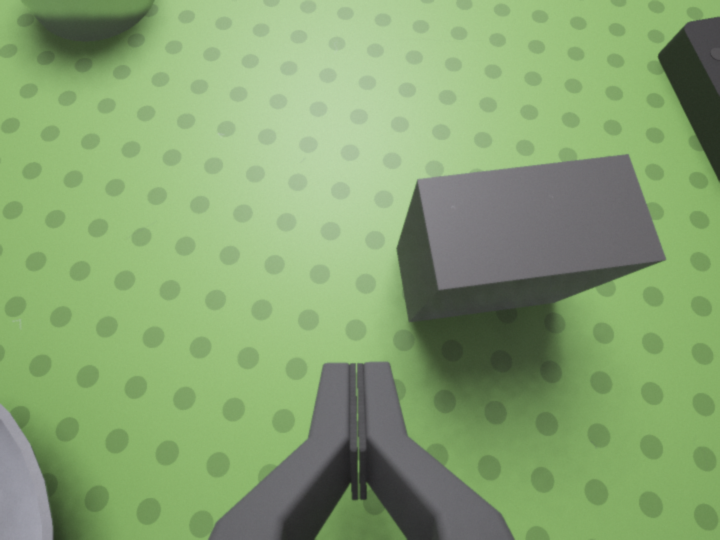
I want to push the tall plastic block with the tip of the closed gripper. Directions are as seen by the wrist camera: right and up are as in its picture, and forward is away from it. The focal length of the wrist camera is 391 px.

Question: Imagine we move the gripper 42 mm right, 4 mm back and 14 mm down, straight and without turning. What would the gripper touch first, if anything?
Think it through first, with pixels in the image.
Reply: Path of the gripper's tip: (356, 385) to (499, 436)
Height above the table: 41 mm to 41 mm
Nothing is in the way.
Answer: Nothing

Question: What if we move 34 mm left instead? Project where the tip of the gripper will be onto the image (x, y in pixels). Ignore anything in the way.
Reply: (243, 385)

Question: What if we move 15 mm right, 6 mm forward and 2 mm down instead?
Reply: (405, 385)

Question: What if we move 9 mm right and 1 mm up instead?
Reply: (387, 381)

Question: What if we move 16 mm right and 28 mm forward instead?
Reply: (400, 363)

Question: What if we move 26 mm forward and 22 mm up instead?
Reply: (357, 306)
